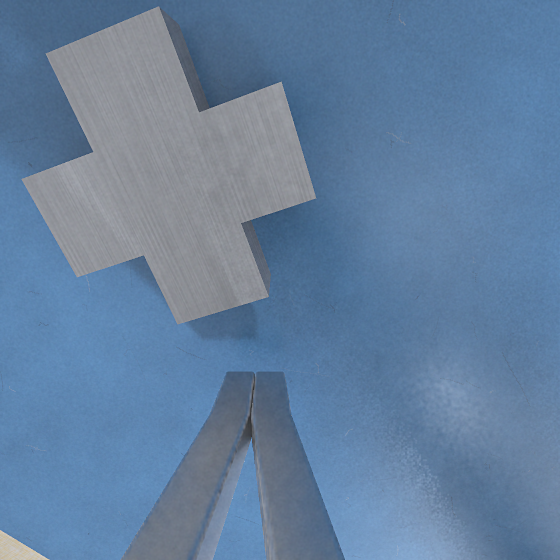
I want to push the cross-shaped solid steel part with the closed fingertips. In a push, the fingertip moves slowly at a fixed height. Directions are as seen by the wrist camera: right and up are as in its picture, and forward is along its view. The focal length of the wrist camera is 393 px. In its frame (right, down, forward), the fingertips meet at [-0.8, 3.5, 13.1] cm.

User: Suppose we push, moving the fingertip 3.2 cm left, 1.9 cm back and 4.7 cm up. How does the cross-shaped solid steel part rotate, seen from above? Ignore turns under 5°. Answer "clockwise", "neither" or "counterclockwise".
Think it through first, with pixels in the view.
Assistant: The push goes from [255, 385] to [139, 239].
In the view, it goes mostly up.
The center of mass is at [178, 183]. Projected to the push's height, it's at [174, 186].
The push's line passes left of the center of mass.
Pushing up, left of the center of mass, turns it clockwise.
Answer: clockwise

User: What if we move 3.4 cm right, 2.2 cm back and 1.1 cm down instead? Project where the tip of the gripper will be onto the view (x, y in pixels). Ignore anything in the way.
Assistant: [372, 447]

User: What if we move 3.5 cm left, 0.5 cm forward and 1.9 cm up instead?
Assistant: [156, 325]
